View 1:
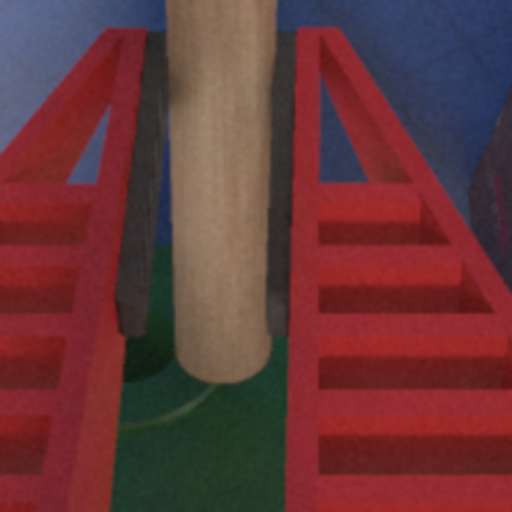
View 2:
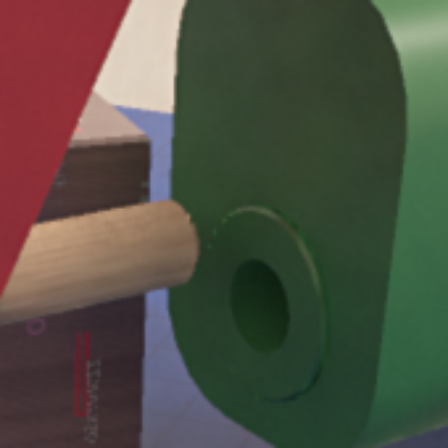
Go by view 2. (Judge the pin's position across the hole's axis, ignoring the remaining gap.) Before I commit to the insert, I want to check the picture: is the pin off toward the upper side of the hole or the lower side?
It's off toward the upper side in the picture.
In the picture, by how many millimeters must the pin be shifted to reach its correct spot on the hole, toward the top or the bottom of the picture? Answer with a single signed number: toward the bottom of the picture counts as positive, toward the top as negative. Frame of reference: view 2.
+8 mm
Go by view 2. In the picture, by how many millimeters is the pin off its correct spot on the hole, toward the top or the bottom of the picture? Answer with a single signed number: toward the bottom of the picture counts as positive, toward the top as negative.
-8 mm
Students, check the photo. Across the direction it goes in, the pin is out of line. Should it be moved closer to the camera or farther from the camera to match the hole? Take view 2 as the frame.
Closer
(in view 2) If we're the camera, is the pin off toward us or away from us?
away from us
